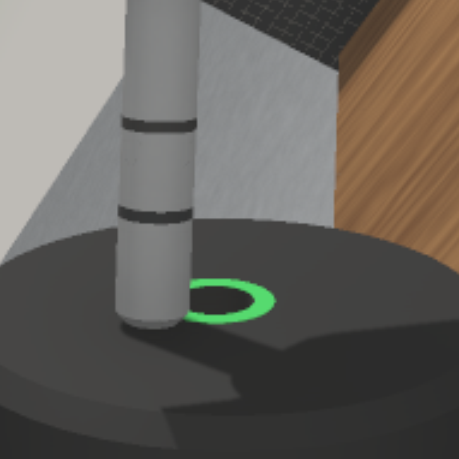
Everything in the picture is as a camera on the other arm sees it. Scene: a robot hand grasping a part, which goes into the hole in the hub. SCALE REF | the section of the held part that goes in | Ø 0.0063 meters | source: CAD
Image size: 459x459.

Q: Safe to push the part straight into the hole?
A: No. Swing the part's back end 5° toward the viewer, pivoting on its tip. Move the part 5 mm to the right and 6 mm away from the viewer. Then slide it straight in.
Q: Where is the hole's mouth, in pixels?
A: [214, 300]
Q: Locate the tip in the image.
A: [151, 320]
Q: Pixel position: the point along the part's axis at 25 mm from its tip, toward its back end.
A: [162, 27]
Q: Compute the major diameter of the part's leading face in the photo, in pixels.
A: 52 px
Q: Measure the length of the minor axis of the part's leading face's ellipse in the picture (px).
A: 16 px
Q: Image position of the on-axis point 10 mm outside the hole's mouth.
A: [215, 190]
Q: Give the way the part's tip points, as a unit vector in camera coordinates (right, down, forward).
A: [-0.04, 1.00, 0.01]
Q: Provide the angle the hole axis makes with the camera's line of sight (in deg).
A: 69°
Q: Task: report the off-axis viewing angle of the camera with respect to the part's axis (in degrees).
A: 73°
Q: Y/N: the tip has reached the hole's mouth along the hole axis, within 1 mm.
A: yes
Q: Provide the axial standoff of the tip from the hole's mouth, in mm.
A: 0 mm
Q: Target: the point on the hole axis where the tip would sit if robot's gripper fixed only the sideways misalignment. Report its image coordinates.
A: [214, 296]
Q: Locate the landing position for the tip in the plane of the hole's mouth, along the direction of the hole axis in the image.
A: [151, 324]
